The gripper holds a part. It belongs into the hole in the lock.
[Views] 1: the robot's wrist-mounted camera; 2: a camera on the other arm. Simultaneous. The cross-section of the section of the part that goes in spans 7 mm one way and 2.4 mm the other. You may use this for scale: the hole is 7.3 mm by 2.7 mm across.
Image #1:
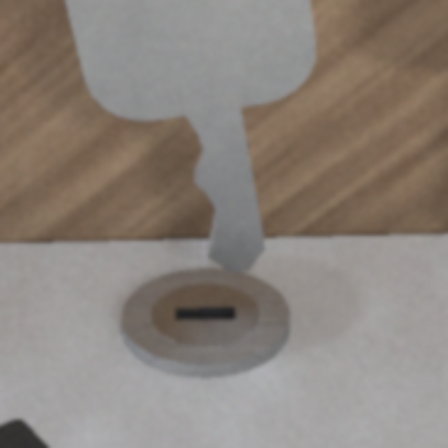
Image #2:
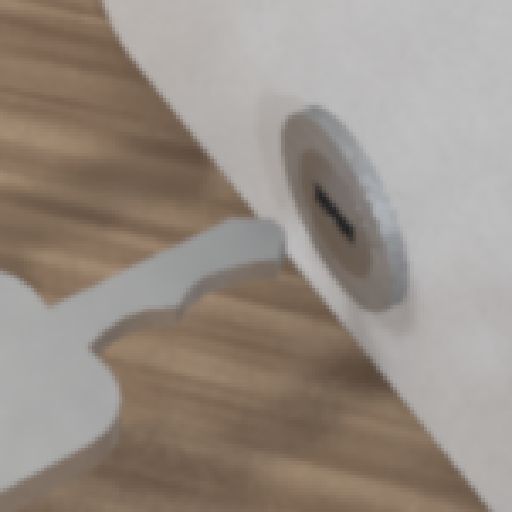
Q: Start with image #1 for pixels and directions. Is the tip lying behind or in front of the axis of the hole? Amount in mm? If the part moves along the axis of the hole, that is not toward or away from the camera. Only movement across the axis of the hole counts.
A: 4.7 mm behind

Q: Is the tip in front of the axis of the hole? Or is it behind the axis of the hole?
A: Behind

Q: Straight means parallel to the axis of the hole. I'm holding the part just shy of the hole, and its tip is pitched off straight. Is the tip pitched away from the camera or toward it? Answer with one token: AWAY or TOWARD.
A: AWAY

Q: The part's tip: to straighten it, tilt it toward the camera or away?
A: Toward, by 7°.

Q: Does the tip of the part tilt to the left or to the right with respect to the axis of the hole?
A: Right

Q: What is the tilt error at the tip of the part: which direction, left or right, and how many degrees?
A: Right, 8°
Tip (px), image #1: (239, 265)
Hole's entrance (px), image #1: (205, 314)
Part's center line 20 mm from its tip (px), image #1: (214, 132)
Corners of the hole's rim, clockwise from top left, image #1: (174, 308), (235, 307), (236, 319), (174, 321)
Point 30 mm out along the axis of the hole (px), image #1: (199, 90)
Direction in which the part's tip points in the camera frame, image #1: [0.18, 0.82, 0.54]
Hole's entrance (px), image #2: (334, 213)
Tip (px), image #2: (279, 235)
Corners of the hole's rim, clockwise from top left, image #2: (314, 180), (354, 227), (355, 247), (315, 199)
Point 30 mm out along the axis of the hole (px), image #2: (45, 345)
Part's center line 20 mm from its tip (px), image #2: (105, 322)
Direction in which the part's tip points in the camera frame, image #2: [0.78, -0.37, 0.50]
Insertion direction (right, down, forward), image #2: [0.86, -0.38, 0.33]
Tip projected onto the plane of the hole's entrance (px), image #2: (314, 219)
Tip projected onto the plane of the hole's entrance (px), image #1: (239, 291)

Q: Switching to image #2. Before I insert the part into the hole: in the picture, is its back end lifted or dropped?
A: Dropped

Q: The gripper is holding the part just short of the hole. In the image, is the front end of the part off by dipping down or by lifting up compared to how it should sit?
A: up
